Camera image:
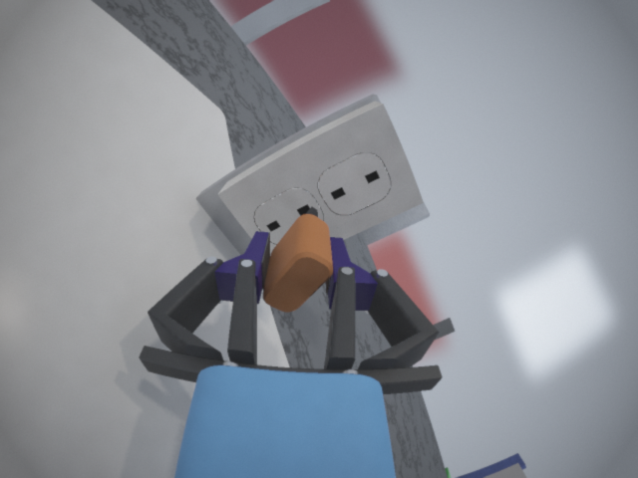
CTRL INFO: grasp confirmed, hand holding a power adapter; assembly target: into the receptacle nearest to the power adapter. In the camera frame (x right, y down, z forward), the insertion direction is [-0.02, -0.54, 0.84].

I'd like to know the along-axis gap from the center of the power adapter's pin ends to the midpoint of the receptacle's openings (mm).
8.5
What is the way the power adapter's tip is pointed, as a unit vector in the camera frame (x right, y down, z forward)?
[-0.02, -0.54, 0.84]
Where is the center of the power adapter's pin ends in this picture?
(300, 225)
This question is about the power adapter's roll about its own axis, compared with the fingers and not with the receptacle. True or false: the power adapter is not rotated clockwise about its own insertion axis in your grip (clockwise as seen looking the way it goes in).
False
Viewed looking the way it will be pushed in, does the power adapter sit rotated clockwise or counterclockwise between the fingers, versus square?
clockwise
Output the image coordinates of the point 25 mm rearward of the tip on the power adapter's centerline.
(298, 250)
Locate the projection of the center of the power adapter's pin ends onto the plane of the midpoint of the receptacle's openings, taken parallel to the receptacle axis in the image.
(300, 218)
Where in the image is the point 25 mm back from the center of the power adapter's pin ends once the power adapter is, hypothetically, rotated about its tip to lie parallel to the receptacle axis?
(298, 250)
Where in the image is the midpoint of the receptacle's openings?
(288, 218)
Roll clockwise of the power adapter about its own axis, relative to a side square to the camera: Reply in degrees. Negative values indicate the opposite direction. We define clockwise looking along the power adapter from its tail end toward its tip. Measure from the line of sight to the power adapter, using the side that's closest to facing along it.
31
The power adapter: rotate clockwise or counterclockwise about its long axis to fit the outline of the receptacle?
clockwise
